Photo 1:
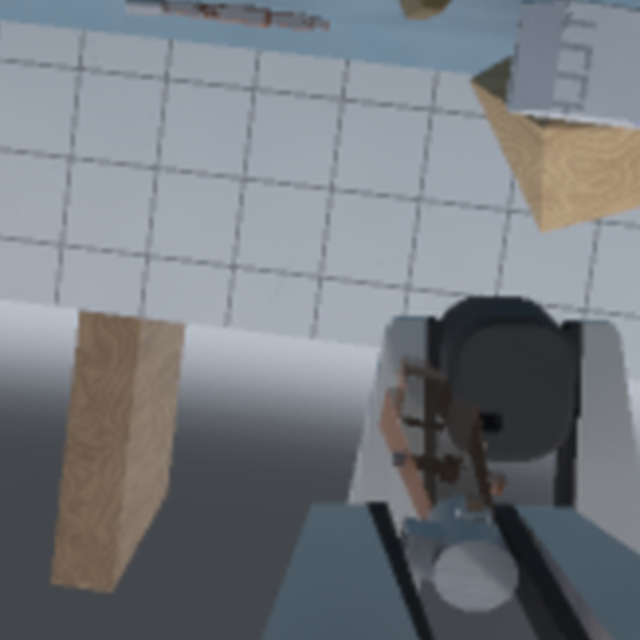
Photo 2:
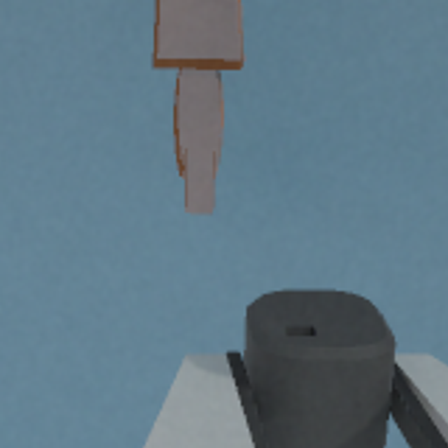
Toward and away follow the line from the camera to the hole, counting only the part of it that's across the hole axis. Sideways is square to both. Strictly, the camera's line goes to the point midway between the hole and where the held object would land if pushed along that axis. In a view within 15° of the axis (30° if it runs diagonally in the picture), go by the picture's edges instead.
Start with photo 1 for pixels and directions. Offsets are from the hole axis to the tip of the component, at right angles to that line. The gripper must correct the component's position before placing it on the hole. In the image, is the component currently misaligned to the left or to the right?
To the left
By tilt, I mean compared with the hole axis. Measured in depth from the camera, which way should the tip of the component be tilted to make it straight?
Away from the camera
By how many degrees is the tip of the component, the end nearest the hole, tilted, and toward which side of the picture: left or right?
3° to the right
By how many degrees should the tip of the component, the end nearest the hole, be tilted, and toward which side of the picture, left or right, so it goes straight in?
3° to the left
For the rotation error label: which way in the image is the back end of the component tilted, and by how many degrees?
Left, 3°
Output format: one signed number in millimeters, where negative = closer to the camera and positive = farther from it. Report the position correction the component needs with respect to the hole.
16
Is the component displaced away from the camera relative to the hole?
No
